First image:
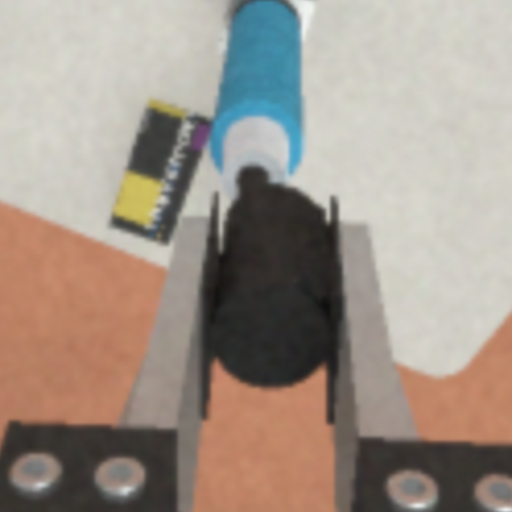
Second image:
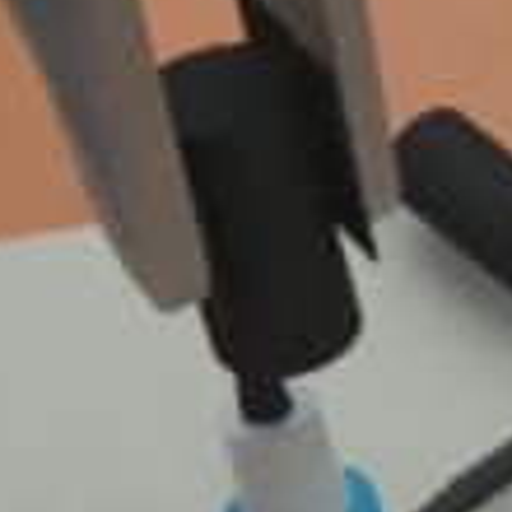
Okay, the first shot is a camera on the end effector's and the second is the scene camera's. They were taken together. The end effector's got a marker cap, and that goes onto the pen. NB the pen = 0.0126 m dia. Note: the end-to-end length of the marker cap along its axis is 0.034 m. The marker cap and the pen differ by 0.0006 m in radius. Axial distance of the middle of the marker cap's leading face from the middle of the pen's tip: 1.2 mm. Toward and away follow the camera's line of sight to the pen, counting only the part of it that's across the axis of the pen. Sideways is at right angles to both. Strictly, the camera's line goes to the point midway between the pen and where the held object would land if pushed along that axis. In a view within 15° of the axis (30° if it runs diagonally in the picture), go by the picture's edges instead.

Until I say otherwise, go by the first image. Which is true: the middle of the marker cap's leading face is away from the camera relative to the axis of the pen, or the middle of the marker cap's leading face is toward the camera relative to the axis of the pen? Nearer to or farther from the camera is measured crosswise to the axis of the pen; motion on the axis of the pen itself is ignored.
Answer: Away

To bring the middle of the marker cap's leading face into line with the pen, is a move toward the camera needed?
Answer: Yes

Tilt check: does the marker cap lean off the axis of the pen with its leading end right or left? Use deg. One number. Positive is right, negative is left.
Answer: 0

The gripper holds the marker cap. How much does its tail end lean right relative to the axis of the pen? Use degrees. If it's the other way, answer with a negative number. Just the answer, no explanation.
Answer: 0

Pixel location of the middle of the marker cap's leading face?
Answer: (273, 229)

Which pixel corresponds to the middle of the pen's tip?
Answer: (251, 205)

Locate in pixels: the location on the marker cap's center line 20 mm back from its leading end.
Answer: (271, 288)

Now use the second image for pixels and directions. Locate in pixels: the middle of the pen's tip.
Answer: (245, 341)

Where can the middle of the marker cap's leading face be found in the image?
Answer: (288, 334)

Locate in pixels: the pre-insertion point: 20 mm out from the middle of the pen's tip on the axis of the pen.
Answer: (200, 201)

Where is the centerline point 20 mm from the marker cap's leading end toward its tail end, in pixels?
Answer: (245, 194)

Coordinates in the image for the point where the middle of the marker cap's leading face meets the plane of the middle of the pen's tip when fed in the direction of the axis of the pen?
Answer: (290, 342)

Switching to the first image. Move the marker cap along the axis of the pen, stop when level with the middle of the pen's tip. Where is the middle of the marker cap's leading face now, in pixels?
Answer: (273, 225)

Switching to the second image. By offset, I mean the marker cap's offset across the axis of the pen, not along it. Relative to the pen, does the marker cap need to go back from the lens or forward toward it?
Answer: Back from the lens, 2.5 mm.

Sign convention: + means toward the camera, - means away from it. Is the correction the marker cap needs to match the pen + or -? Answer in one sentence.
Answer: The correction is -.
